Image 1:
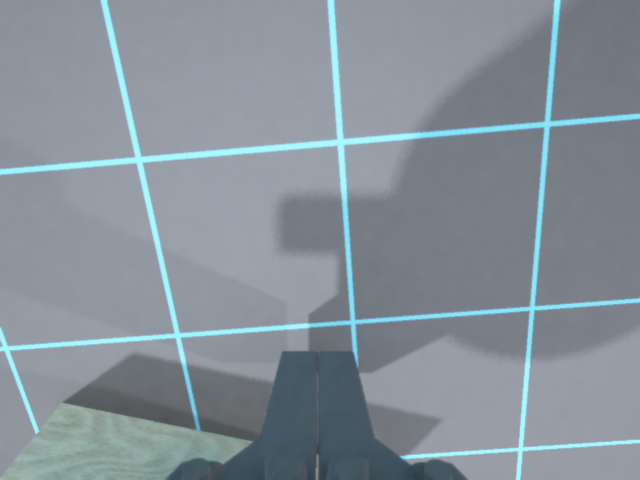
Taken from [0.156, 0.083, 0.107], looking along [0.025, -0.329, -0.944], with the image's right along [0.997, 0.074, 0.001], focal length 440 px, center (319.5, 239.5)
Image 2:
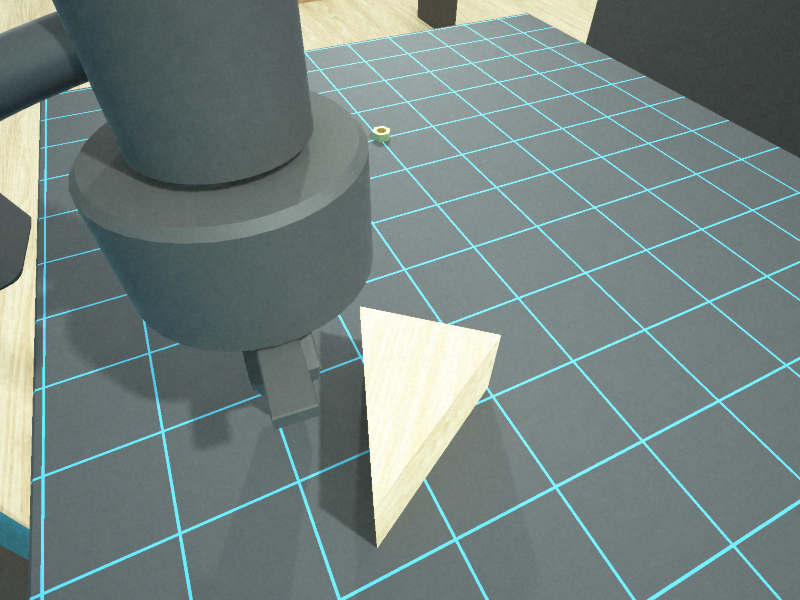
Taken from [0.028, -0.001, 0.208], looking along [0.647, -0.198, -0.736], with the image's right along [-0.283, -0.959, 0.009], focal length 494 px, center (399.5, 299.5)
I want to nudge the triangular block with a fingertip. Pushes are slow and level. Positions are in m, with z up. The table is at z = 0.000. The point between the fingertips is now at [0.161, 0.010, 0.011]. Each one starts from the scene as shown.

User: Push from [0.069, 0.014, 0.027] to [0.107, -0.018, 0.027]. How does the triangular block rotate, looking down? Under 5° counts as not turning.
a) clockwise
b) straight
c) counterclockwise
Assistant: c

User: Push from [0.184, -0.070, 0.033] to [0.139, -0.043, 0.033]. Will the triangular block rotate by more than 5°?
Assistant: No.
